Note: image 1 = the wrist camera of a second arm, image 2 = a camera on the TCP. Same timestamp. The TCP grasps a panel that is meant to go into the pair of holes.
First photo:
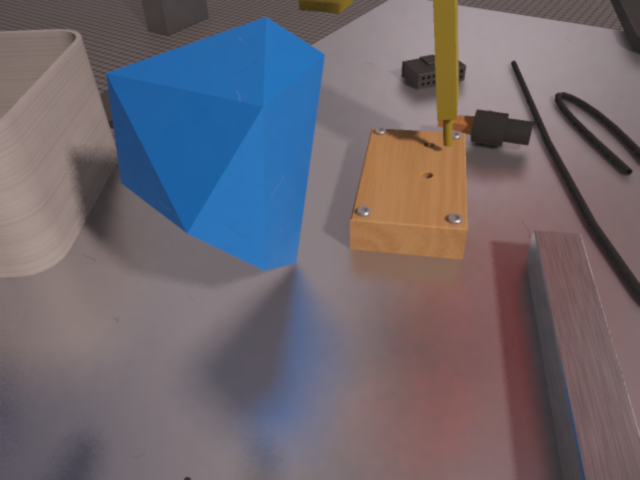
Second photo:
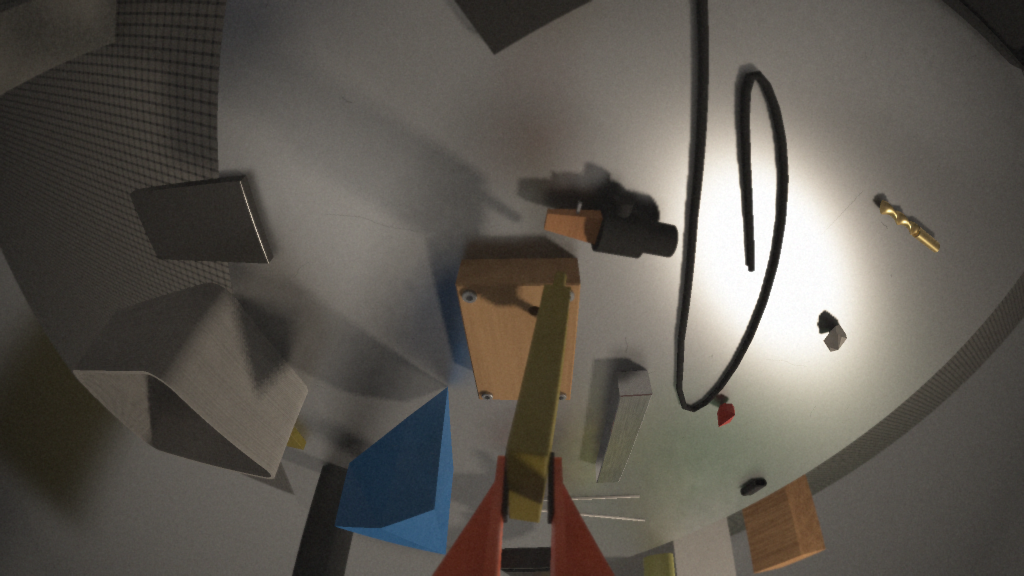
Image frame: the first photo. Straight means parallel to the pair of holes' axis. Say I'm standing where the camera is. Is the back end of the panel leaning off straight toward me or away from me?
Away
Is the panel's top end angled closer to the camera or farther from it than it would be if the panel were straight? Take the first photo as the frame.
It's angled farther from the camera.
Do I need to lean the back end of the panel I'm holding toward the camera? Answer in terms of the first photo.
Yes.
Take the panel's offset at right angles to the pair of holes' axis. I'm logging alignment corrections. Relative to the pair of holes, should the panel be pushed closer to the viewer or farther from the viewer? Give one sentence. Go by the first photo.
It should be pushed closer to the viewer.
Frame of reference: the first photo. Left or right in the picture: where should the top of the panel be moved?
Right
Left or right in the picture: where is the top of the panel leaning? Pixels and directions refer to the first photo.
Left
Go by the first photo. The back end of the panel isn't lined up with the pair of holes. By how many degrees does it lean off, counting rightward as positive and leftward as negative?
-8°
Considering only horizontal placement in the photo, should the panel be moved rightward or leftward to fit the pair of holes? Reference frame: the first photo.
It should be moved leftward.
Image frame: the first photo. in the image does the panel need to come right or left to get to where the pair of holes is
left
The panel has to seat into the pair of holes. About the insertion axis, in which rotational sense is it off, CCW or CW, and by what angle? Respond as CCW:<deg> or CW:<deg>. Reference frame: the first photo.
CW:2
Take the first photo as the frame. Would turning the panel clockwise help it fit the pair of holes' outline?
No.
